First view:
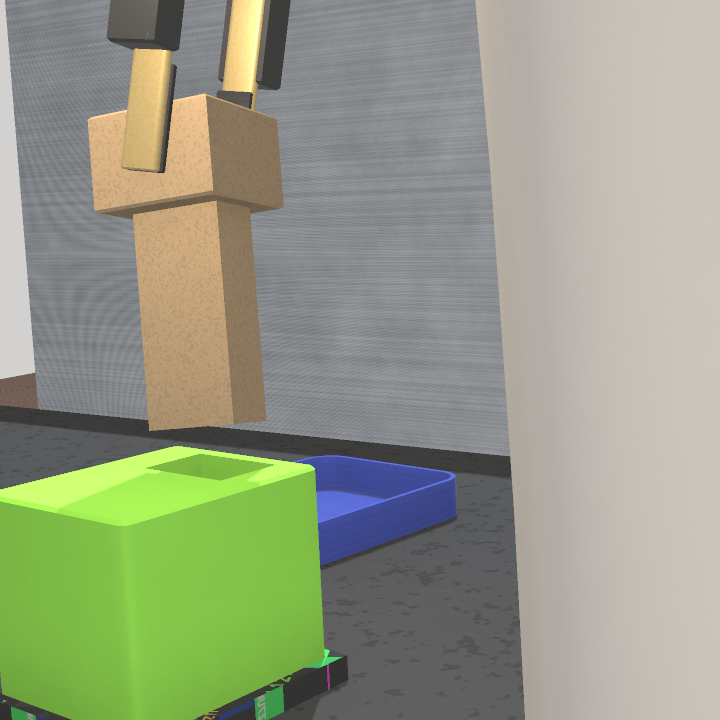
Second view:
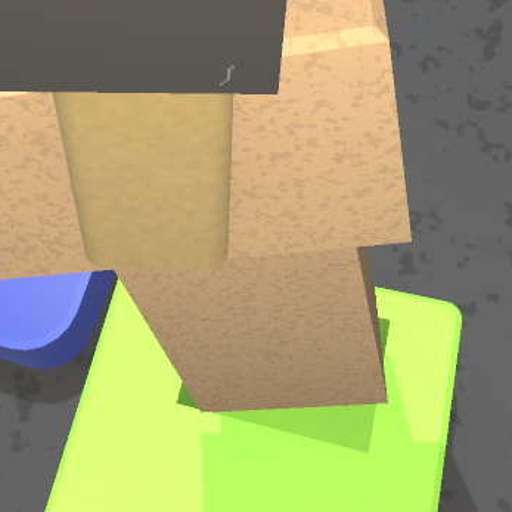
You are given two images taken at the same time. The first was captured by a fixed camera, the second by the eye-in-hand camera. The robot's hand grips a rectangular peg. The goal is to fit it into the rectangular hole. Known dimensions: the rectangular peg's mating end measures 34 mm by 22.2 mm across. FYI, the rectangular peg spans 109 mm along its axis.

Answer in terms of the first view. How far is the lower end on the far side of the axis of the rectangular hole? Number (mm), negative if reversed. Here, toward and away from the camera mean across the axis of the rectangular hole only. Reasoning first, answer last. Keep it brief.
The first view: lower end at [208, 426], rectangular hole at [209, 466]
The second view: lower end at [289, 350], rectangular hole at [283, 361]
Let g be the gap along the axis, d the offset away from the first view's camera, and s the offset to the right in the first view
s ≈ 0.3 mm
In the first view it looks 14.0 mm out along the axis: 0.98 g + 0.21 d = 14.0
In the second view it looks 1.8 mm out along the axis: 0.27 g + 0.87 d + 0.42 s = 1.8
Solving: g = 14.9 mm, d = -2.7 mm
Answer: -2.7
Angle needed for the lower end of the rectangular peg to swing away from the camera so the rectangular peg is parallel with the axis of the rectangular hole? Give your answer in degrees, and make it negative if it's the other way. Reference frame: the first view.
10
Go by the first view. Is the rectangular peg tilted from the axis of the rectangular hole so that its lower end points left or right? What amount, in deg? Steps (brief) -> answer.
Lower end at [208, 426]
50 mm back along its center line: [197, 282]
If it were straight, that would be at [199, 282]
The difference has a component of 2.0 px left
At about 2.92 px/mm, that's 2.0 / 2.92 = 0.7 mm
Its upper end leans asin(0.7 / 50) = 1° that way, so its lower end points right
Answer: Right, 1 degree
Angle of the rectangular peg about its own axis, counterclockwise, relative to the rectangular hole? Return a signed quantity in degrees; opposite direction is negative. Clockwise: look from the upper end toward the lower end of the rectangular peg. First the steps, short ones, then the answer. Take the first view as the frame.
Across its lower end, its midline runs from [167, 429] to [250, 422]
Matched to the rectangular hole, that would run from [175, 428] to [242, 423]
So it's rolled about 15° counterclockwise
Answer: 15
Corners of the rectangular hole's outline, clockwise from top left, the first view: [143, 468], [200, 453], [276, 464], [220, 480]
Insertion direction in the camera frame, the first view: [0.05, 0.99, 0.14]
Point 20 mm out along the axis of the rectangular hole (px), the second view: [278, 331]
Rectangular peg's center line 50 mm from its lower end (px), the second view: [237, 208]
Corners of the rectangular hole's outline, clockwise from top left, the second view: [208, 280], [390, 319], [368, 453], [176, 403]
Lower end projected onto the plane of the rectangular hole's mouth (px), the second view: [292, 371]
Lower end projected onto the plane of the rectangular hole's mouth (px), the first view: [210, 468]
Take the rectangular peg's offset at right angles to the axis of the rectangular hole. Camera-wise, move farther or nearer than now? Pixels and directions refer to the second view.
Farther
